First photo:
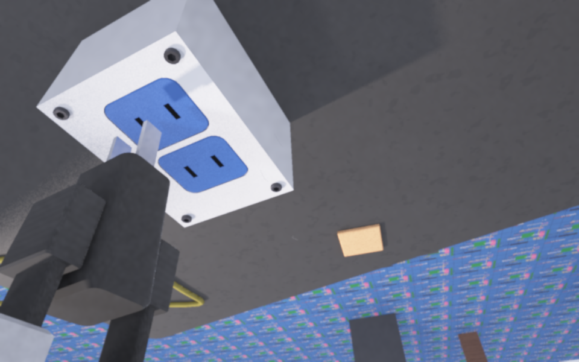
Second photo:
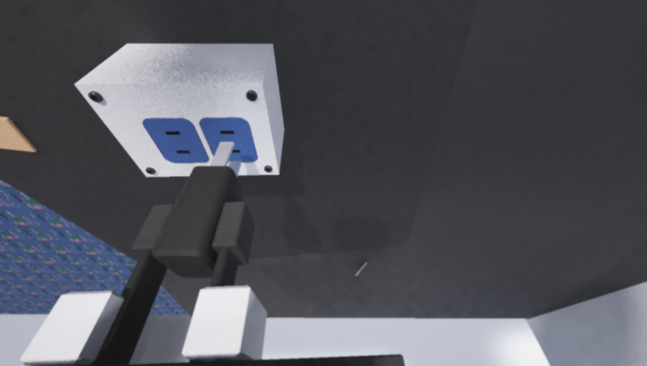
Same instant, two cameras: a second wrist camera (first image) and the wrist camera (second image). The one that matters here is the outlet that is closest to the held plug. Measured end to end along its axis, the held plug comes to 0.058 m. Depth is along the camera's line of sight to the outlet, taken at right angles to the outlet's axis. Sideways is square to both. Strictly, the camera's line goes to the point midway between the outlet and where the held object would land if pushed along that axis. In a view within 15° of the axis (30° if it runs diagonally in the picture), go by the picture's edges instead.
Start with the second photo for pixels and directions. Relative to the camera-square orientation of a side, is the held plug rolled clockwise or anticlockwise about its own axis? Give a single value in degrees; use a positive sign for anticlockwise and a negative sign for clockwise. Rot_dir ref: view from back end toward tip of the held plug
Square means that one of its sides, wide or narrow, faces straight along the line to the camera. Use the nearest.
30.6
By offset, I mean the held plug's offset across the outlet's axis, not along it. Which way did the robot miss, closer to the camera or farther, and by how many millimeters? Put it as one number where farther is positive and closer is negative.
-4 mm
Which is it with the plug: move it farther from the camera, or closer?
Move it farther from the camera, 4 mm.
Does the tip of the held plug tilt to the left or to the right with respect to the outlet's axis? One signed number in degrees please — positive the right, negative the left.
2.0
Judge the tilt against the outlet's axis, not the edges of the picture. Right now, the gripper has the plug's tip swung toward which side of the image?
Right
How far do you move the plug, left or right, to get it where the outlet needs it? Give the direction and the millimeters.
2 mm left
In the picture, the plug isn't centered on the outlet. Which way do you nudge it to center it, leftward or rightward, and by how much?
Leftward, 2 mm
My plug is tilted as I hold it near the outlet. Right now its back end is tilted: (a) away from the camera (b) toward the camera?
a
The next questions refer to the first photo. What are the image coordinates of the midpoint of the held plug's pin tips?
(137, 134)
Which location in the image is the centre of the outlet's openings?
(157, 118)
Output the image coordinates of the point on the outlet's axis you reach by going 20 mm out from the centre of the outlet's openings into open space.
(144, 158)
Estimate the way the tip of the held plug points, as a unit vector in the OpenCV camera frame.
[-0.08, -0.76, 0.64]
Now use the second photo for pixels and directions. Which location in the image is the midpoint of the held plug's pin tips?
(231, 152)
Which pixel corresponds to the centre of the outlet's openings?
(230, 142)
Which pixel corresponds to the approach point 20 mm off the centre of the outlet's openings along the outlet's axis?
(221, 169)
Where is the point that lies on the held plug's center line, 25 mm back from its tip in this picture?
(216, 192)
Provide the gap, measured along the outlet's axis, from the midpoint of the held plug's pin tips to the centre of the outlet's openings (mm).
11
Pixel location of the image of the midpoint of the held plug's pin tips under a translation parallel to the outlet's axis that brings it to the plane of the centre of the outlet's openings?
(236, 138)
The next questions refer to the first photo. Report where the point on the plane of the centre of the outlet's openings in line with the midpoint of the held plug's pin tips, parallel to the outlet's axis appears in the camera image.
(145, 113)
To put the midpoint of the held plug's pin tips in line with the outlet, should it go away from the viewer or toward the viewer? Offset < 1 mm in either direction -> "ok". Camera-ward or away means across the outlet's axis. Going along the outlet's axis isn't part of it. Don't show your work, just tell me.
ok
